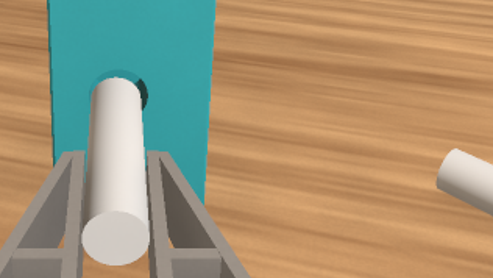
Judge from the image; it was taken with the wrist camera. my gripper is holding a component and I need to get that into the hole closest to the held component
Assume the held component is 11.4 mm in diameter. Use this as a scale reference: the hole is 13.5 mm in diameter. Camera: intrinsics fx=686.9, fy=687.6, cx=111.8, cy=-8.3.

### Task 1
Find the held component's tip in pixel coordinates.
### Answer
(115, 99)
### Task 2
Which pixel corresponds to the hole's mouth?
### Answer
(118, 95)
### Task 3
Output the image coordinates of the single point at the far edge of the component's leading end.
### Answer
(116, 121)
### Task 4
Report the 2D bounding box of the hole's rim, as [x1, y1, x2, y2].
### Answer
[89, 69, 147, 121]
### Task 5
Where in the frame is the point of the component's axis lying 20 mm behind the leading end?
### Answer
(115, 150)
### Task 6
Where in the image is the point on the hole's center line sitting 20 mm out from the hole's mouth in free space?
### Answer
(119, 145)
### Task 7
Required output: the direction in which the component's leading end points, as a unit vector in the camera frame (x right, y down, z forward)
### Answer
[0.01, -0.37, 0.93]
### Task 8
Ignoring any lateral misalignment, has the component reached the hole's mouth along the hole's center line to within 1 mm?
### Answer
yes
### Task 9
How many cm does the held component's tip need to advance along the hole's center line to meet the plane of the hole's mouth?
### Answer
0.02 cm
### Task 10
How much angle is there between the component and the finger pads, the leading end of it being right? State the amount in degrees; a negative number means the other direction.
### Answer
0
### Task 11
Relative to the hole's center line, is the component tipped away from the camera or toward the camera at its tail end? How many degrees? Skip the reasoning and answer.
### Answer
0°
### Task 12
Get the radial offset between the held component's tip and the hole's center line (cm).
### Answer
0.10 cm
